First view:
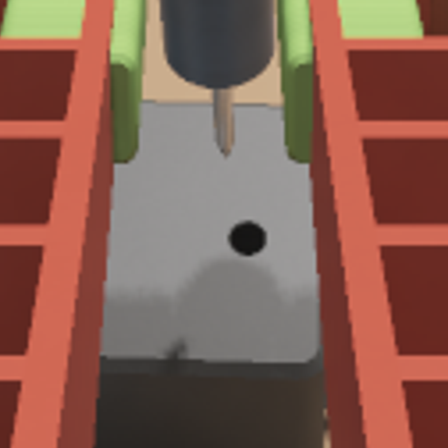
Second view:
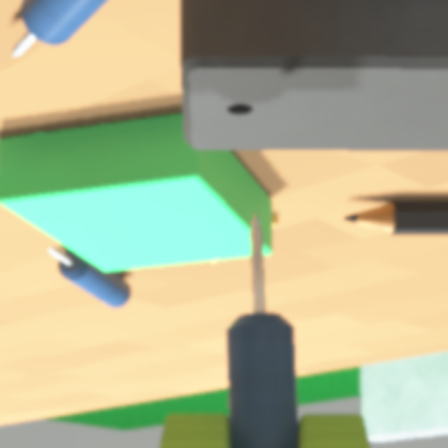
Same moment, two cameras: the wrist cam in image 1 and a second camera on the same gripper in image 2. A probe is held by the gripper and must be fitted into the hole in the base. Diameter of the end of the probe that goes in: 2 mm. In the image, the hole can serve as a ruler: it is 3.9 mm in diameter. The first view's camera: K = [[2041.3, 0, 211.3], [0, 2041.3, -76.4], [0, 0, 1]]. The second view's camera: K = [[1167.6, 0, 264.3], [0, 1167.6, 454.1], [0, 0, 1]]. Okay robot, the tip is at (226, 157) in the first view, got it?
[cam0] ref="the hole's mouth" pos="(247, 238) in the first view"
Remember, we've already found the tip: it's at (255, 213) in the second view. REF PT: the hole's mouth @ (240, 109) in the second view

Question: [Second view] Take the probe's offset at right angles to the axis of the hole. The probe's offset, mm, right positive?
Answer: 2 mm

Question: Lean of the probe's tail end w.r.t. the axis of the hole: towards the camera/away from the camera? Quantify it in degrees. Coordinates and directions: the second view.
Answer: away, 6°

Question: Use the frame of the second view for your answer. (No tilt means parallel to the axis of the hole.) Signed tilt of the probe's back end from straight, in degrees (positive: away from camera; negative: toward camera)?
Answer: +6°
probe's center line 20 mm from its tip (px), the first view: (218, 31)
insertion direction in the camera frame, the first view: [0.02, 0.60, 0.80]
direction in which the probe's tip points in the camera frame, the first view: [0.04, 0.68, 0.73]
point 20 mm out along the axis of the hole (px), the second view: (242, 233)
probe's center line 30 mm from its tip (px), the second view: (263, 405)
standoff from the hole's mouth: 17 mm
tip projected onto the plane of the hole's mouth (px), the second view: (253, 110)
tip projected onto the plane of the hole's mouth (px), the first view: (228, 236)
